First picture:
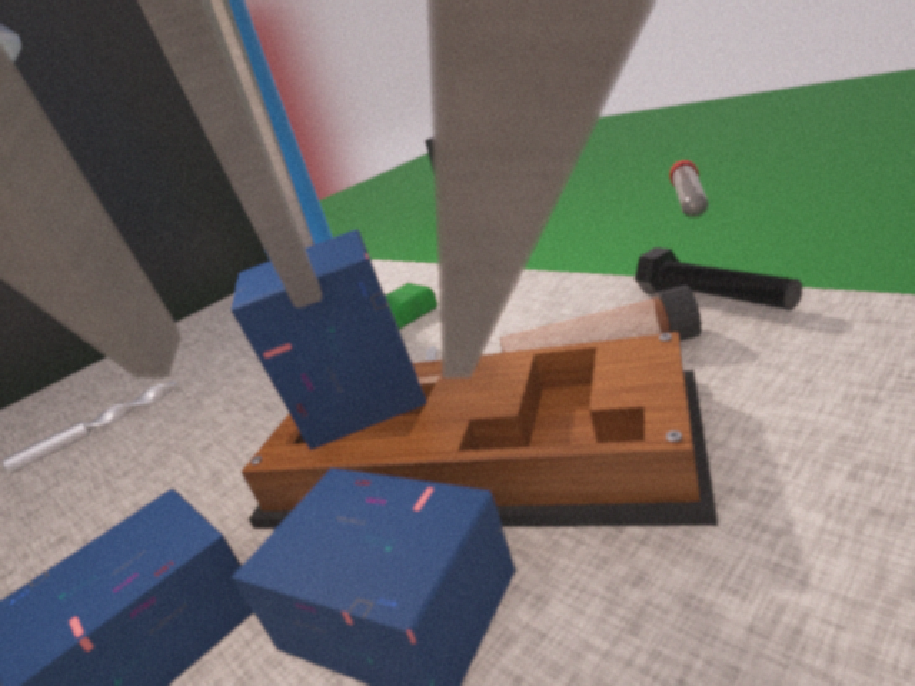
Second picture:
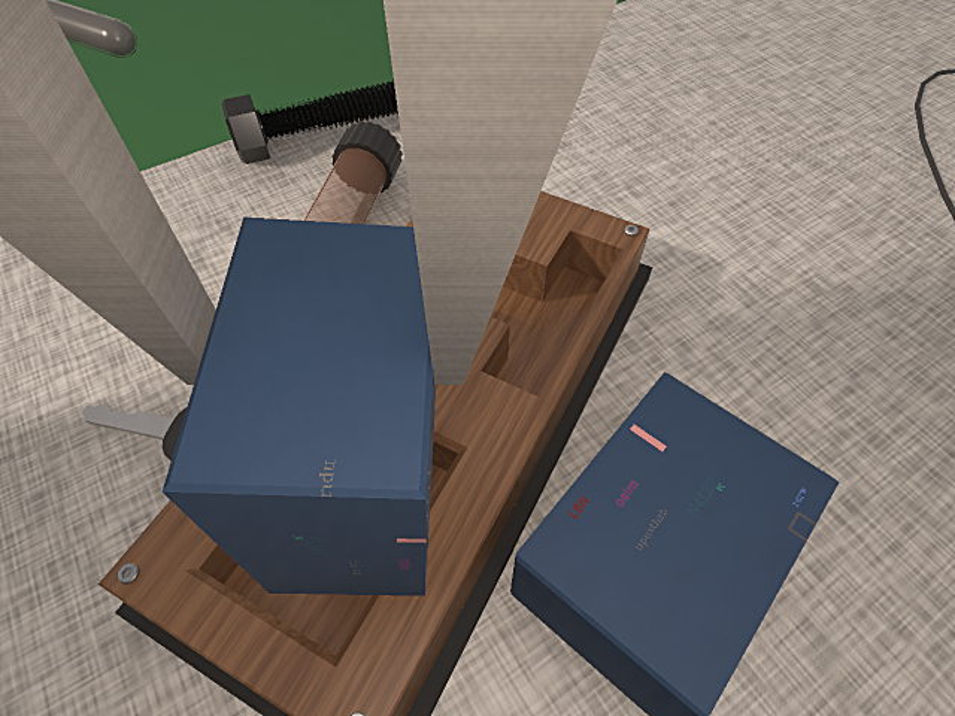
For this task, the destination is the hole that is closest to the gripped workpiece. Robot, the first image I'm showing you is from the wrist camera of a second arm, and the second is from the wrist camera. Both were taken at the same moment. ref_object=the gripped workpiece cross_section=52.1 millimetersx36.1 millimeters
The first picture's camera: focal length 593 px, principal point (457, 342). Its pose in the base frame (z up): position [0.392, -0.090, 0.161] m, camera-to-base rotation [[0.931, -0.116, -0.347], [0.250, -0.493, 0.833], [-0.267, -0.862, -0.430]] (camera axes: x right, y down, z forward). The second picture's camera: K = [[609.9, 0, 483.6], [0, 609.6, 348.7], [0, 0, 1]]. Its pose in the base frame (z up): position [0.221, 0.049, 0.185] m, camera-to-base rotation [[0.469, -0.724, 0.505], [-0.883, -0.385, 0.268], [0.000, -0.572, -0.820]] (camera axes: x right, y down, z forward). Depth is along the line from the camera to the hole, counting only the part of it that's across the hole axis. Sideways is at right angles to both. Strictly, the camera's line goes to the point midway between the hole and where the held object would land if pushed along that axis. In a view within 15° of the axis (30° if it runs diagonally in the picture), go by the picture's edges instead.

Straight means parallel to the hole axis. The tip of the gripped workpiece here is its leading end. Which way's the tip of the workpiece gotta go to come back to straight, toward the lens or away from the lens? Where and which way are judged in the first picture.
Toward
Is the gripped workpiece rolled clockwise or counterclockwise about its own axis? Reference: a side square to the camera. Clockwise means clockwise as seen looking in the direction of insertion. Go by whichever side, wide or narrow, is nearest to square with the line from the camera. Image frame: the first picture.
clockwise
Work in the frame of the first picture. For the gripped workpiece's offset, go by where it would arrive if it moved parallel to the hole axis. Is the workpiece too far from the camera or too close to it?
Too close to the camera, by 7.9 mm.
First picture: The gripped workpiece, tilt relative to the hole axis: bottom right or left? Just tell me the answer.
right
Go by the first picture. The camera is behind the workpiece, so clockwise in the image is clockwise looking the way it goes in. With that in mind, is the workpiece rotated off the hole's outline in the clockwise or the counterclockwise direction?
It's rotated off in the counterclockwise direction.
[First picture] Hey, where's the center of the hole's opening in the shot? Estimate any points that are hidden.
(364, 409)
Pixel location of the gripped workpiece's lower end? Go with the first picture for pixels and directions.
(365, 405)
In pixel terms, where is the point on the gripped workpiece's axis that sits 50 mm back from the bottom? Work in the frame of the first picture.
(320, 310)
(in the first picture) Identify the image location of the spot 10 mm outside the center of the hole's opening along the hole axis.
(356, 391)
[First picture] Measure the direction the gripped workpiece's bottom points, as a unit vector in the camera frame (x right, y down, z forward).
[0.28, 0.81, 0.51]
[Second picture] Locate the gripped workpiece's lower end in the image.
(360, 488)
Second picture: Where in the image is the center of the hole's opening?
(334, 505)
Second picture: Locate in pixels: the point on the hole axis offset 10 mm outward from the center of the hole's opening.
(326, 490)
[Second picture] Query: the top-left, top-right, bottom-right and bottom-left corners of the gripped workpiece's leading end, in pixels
(308, 399), (431, 404), (421, 592), (274, 589)
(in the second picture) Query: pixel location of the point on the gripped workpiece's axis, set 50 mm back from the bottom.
(337, 397)
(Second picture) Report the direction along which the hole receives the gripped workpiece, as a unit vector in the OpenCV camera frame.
[0.00, 0.57, 0.82]
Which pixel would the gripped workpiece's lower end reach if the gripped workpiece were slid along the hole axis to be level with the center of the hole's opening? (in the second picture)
(364, 497)
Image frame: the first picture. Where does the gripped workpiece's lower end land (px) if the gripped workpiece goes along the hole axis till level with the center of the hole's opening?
(369, 416)
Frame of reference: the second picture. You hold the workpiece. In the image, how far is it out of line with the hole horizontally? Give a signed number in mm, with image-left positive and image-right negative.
-7.7 mm
